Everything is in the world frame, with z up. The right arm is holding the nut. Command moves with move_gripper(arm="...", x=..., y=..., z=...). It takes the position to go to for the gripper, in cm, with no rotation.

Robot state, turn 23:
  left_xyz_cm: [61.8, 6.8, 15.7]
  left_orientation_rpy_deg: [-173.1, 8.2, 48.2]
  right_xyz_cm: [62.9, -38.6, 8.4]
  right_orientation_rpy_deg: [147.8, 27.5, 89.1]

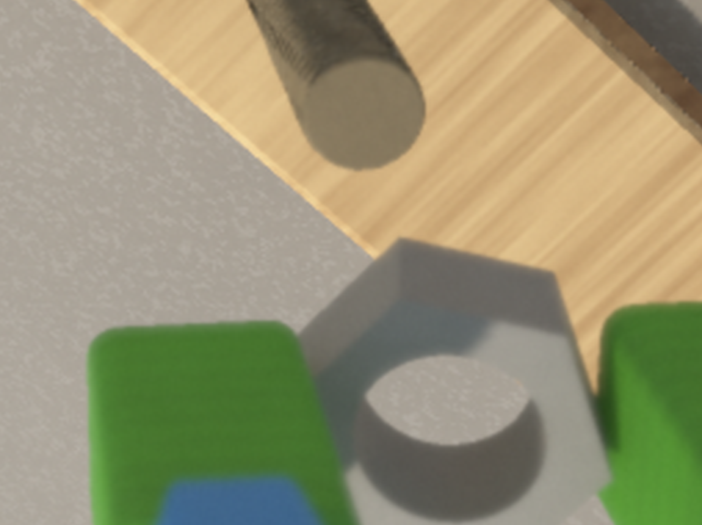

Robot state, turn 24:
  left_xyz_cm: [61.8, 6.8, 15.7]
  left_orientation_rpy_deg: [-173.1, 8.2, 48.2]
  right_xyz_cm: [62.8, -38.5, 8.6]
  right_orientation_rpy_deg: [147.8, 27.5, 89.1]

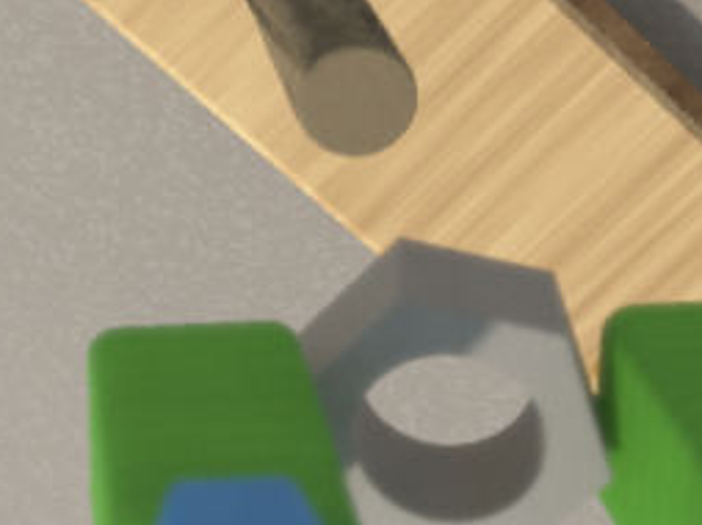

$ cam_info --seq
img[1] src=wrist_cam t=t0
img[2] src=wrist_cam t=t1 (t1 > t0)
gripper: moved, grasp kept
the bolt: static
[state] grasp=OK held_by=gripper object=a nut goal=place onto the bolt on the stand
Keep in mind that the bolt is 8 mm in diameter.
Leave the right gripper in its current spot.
move_gripper(arm="right", x=62.8, y=-38.5, z=8.6)
